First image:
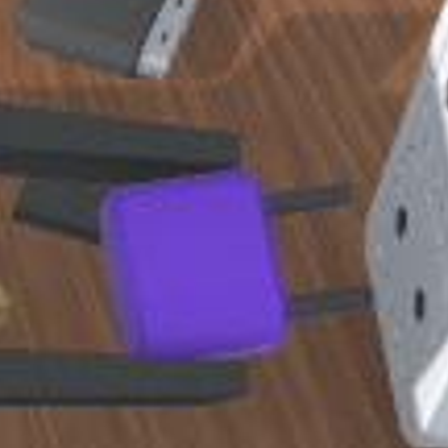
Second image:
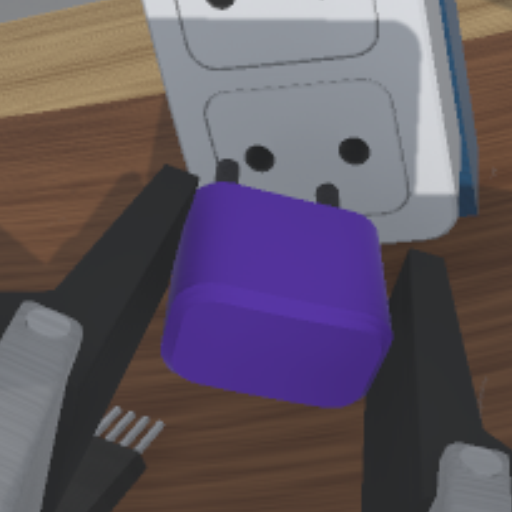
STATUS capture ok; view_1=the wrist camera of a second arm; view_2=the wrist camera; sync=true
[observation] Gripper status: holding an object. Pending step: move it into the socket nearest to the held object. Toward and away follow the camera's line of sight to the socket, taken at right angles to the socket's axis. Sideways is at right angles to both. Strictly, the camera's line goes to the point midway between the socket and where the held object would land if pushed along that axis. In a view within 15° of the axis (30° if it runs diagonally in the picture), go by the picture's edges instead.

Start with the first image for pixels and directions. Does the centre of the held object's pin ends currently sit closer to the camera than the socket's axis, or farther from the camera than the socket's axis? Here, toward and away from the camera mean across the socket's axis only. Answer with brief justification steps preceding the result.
The first image: tip at [360, 243], socket at [410, 262]
The second image: tip at [278, 179], socket at [306, 155]
Let g be the gap along the axis, d the offset away from the first image's camera, and s the offset downward in the first image
s ≈ -2.9 mm
In the first image it looks 8.8 mm out along the axis: 0.96 g + 0.29 d = 8.8
In the second image it looks 6.1 mm out along the axis: 0.53 g + 0.84 d + 0.15 s = 6.1
Solving: g = 8.4 mm, d = 2.5 mm
Final answer: Farther
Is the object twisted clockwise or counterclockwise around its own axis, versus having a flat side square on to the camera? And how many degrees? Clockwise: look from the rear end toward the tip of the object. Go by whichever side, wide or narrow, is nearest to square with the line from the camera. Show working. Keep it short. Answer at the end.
Across its tip, its midline runs from [345, 182] to [375, 306]
Square to the camera, that would run from [348, 180] to [372, 307]
So it's rolled about 8° counterclockwise
Final answer: 8° counterclockwise
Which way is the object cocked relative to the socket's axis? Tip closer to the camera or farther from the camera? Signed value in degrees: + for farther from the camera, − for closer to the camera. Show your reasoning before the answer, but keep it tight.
If it were straight, the object would be seen about 75° from end-on
It's seen about 73° from end-on
Its rear end leans 75 - 73 = 2° closer to the camera, so its tip points farther from the camera
Final answer: +2
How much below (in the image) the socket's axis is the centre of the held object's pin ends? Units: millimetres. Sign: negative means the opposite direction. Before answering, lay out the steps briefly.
Tip at [360, 243], socket at [410, 262]
Gap along the axis ≈ 8.4 mm
Pushed straight in, it lands at [406, 246]
Its miss has a component of 16.3 px up in the image
Scale that way ≈ 5.54 px/mm
Offset = 16.3 / 5.54 = 2.9 mm
Final answer: -2.9
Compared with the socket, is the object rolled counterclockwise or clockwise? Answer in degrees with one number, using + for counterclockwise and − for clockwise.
-29
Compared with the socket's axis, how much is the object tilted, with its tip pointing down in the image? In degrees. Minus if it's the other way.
-12
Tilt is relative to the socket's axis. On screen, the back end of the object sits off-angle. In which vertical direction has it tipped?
Down
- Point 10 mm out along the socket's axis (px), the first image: [354, 259]
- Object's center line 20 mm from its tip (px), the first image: [252, 260]
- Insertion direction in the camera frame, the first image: [1.00, 0.06, 0.00]
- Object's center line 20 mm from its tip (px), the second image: [276, 248]
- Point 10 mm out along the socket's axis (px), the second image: [296, 182]
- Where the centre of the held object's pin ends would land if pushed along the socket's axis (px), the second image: [287, 156]
